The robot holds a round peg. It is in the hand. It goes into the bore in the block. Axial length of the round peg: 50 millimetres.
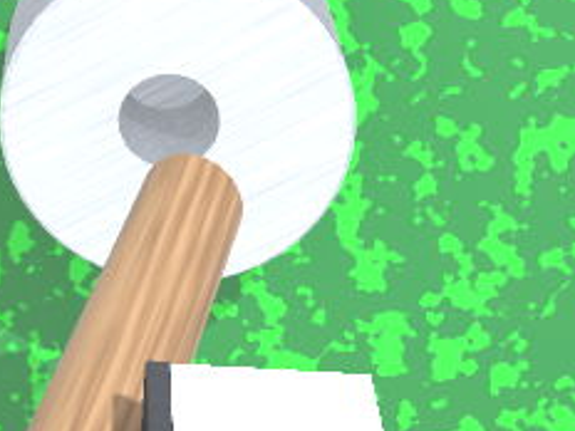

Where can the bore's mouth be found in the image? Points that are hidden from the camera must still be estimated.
[169, 120]
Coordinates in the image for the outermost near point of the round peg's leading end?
[192, 159]
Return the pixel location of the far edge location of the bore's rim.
[172, 167]
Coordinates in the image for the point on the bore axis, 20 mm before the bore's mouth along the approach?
[176, 242]
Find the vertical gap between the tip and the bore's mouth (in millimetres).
15.5 mm
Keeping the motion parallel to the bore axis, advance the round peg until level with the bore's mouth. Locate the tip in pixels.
[187, 104]
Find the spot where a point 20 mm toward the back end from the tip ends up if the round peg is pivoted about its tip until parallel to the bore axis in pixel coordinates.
[208, 342]
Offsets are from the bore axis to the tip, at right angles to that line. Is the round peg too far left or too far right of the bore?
right
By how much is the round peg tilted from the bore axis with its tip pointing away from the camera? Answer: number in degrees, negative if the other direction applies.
2
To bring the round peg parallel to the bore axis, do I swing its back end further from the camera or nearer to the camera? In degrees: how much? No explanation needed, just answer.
Further, 2 degrees
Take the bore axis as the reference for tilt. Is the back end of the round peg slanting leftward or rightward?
It slants leftward.
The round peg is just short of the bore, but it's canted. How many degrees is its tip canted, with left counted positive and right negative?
-15°
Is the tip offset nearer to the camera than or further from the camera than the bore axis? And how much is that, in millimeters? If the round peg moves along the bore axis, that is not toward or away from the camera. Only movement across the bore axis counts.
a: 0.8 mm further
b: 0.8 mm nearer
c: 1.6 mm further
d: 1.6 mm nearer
d
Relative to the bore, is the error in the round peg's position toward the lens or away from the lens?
Toward the lens
